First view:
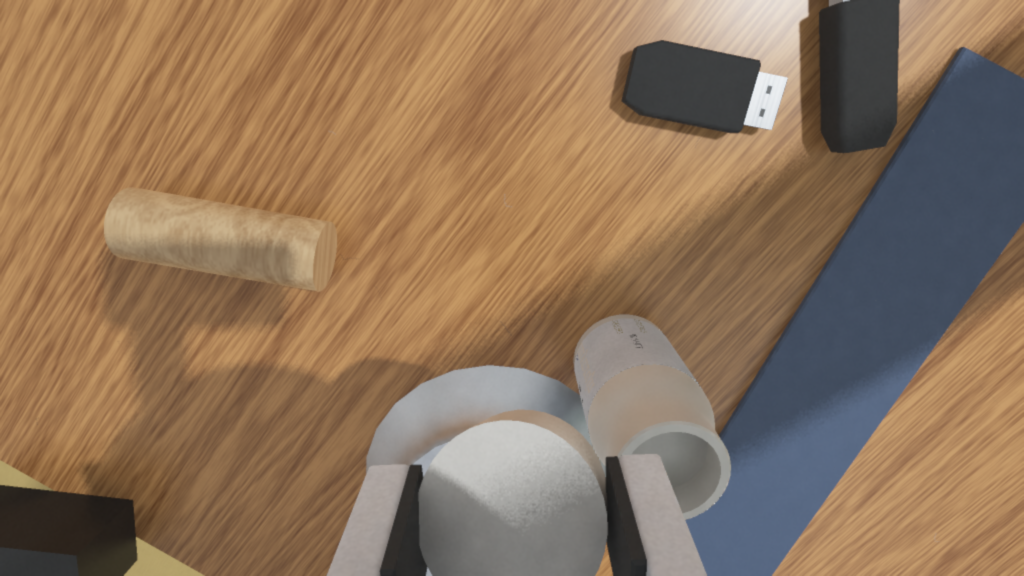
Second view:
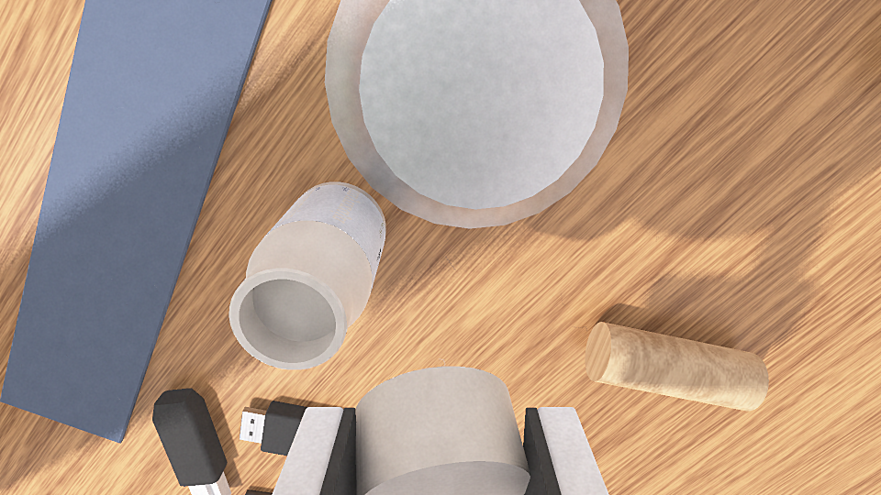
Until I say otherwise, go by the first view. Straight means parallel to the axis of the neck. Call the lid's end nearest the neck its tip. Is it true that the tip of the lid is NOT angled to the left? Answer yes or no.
yes
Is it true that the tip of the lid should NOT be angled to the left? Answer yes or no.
no
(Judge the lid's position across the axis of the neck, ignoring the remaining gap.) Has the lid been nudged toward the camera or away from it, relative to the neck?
Toward it
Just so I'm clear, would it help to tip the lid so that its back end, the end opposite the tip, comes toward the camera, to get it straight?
No
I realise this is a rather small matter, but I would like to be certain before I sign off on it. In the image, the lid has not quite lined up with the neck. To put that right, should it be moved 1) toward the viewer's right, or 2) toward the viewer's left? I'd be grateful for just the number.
1
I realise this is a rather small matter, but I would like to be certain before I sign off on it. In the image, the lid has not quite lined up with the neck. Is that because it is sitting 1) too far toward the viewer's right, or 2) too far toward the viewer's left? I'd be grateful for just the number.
2
